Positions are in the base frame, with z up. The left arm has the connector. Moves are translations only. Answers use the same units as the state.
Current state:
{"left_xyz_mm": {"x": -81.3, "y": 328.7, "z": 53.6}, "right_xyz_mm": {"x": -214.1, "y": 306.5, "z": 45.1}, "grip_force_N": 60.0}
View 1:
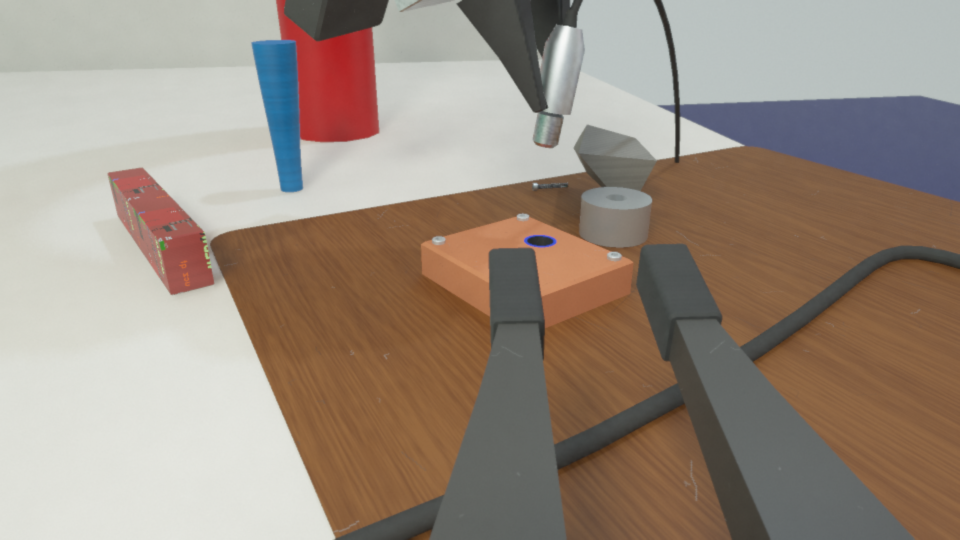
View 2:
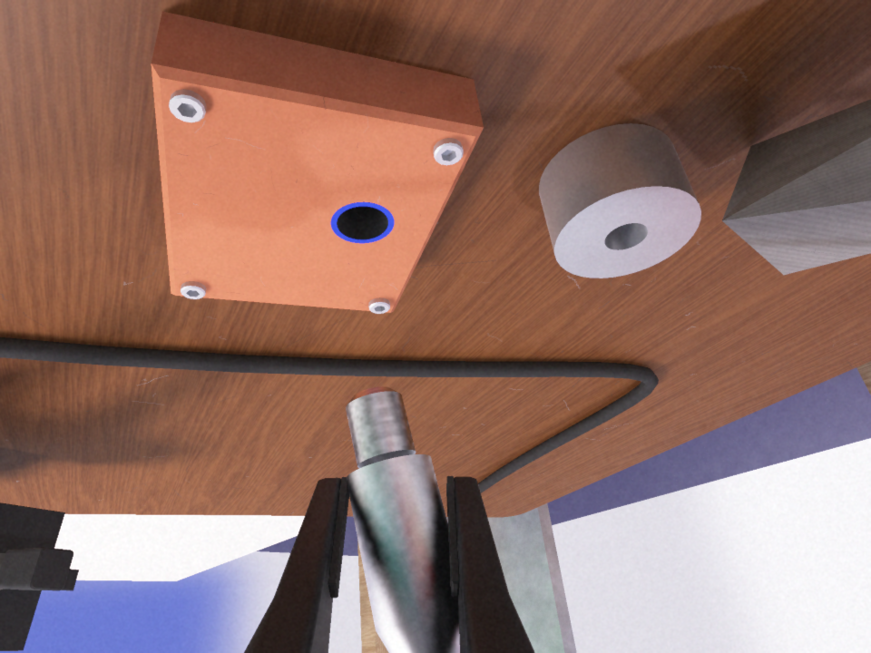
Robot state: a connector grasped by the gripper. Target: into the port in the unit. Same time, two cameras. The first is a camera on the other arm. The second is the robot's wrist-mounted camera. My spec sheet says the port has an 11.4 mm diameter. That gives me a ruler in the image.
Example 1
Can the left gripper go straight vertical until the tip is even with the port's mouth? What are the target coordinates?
{"x": -81.3, "y": 328.7, "z": 12.7}
